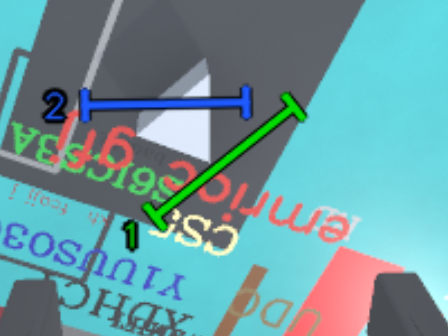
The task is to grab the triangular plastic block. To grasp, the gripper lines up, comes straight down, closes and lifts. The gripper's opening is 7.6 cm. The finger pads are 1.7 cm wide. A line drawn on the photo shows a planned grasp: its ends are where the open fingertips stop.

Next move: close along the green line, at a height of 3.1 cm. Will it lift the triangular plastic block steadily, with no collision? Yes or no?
No
